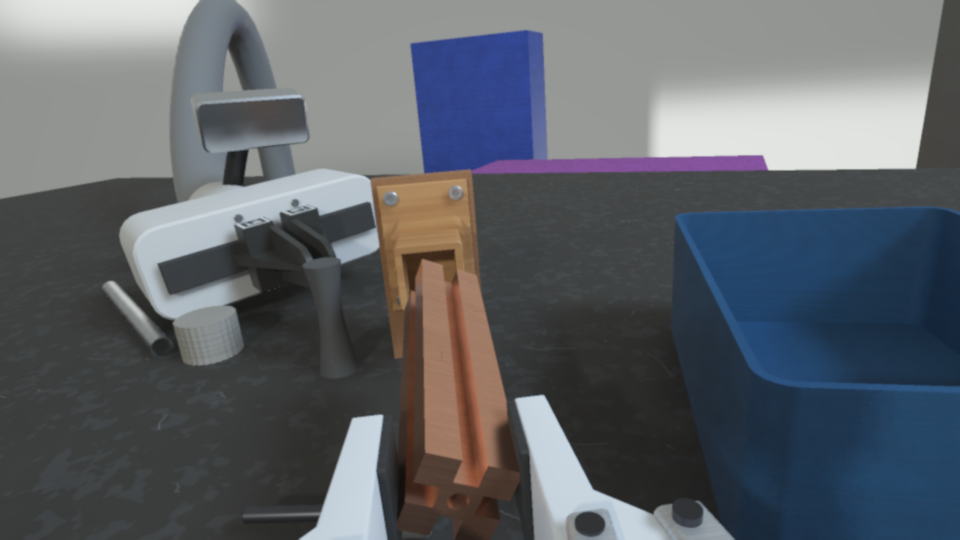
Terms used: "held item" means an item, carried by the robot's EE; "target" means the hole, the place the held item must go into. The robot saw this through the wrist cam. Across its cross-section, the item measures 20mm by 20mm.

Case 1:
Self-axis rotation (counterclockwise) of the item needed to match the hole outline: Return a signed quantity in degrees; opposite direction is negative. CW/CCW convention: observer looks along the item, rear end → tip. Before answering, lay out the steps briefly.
Across its tip, its midline runs from (413, 284) to (467, 299)
Matched to the hole, that would run from (412, 294) to (468, 288)
So it's rolled about 24° clockwise
Final answer: 24
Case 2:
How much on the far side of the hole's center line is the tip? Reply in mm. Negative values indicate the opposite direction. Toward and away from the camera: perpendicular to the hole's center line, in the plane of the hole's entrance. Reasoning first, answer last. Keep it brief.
Tip at (440, 291), hole at (430, 276)
Gap along the axis ≈ 23.9 mm
Pushed straight in, it lands at (438, 271)
Its miss has a component of 4.9 px to the near side
Scale that way ≈ 2.41 px/mm
Offset = 4.9 / 2.41 = 2.0 mm
Final answer: -2.0
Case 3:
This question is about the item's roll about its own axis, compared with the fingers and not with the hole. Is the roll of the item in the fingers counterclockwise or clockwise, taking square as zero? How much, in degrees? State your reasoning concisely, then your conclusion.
Across its tip, its midline runs from (413, 284) to (467, 299)
Square in the fingers, that would run from (412, 294) to (468, 288)
So it's rolled about 24° clockwise
Final answer: 24 deg clockwise
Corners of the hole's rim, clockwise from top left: (401, 254), (454, 248), (459, 298), (407, 303)
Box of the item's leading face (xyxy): [404, 258, 476, 323]
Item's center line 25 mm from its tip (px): (443, 326)
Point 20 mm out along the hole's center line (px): (431, 294)
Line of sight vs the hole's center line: 18 deg
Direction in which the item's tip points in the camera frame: [-0.12, -0.40, 0.91]
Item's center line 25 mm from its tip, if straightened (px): (442, 319)
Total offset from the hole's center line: 3.8 mm
